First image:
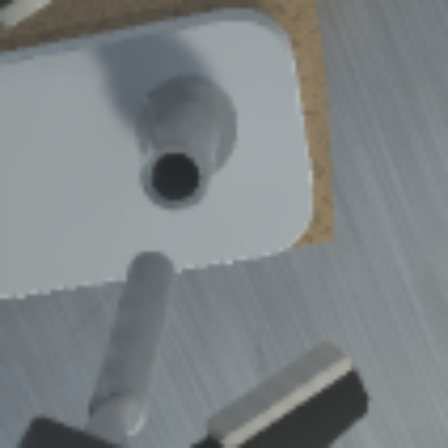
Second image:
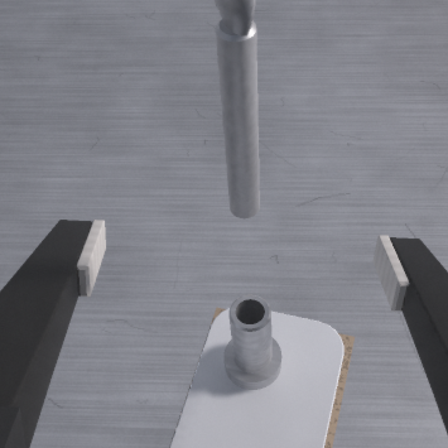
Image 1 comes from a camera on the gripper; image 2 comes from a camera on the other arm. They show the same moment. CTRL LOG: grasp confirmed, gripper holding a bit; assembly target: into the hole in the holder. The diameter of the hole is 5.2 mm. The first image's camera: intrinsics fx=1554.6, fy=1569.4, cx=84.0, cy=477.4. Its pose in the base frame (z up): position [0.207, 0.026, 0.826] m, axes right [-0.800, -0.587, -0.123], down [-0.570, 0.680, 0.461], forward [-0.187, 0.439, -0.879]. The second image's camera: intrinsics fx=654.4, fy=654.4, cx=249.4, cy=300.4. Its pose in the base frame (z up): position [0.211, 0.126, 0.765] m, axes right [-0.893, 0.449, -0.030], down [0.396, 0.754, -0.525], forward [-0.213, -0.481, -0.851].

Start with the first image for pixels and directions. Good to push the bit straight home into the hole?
Yes. It's lined up and straight, so slide it straight in.
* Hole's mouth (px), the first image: (175, 176)
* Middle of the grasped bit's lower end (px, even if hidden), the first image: (152, 271)
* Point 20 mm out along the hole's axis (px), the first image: (160, 239)
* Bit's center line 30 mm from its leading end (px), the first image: (116, 417)
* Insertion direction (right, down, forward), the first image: [0.12, -0.46, 0.88]
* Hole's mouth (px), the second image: (250, 311)
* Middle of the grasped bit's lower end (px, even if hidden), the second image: (244, 208)
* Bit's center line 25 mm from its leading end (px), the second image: (237, 60)
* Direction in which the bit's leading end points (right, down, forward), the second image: [0.03, 0.52, 0.85]
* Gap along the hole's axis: 29 mm
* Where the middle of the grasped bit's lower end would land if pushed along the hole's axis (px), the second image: (250, 312)
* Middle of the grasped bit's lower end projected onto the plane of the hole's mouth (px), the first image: (175, 178)
